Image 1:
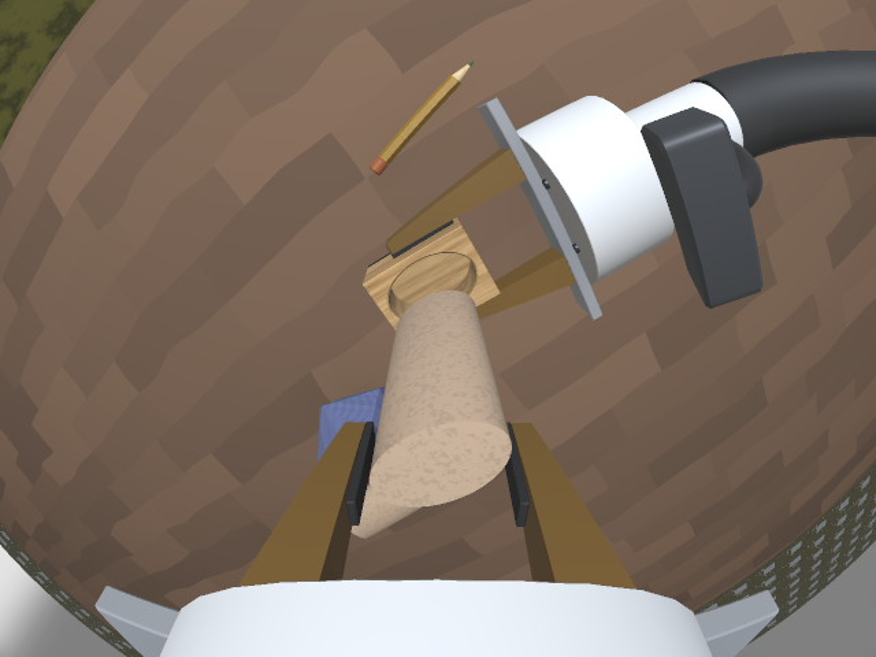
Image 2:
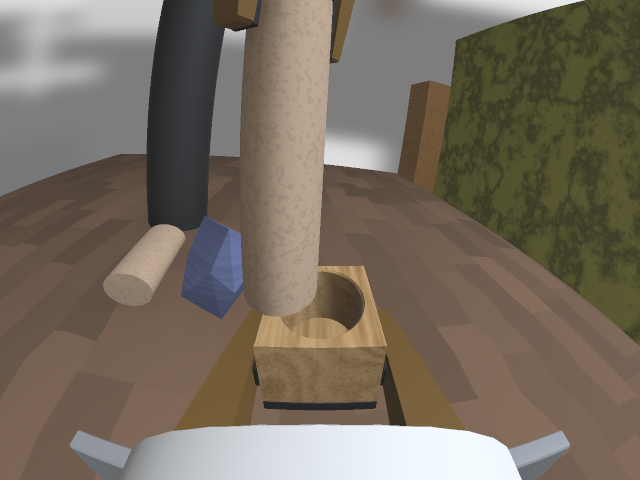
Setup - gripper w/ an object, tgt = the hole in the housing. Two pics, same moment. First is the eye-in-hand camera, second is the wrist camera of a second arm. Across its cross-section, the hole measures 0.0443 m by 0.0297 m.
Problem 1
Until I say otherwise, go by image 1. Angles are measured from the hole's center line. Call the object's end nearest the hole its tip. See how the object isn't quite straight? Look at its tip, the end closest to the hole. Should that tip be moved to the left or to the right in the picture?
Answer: Left
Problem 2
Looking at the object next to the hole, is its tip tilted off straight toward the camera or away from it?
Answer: Its tip is tilted off away from the camera.
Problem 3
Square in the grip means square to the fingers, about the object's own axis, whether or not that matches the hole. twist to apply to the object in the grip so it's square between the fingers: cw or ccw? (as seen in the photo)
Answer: cw
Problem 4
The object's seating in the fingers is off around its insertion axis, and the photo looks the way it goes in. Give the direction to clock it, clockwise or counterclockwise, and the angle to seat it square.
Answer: clockwise, 32°
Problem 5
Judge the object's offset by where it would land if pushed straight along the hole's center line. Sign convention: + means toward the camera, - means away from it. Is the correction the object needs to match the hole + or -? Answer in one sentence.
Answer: The correction is +.
